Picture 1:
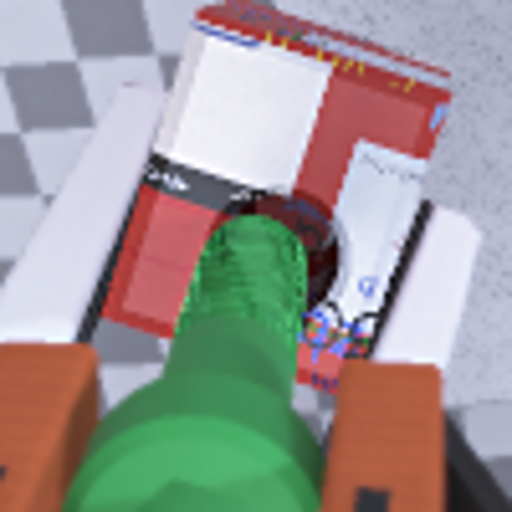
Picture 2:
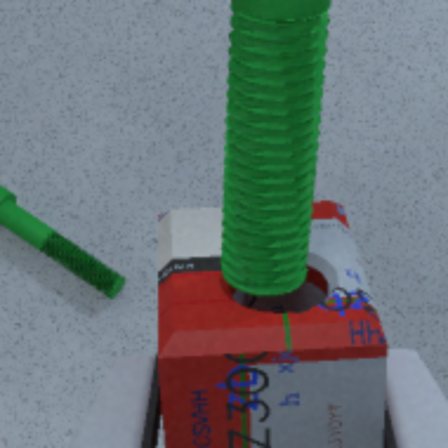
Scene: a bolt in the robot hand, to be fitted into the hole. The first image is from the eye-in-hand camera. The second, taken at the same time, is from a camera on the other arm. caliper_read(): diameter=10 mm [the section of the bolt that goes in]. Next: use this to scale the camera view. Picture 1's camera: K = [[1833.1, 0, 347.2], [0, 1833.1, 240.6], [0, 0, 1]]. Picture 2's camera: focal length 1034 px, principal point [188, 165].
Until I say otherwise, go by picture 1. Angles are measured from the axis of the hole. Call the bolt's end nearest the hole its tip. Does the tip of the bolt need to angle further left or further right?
Further right

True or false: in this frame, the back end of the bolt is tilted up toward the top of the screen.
False

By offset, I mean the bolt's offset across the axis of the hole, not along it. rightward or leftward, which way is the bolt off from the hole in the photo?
leftward

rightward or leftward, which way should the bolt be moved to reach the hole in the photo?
rightward
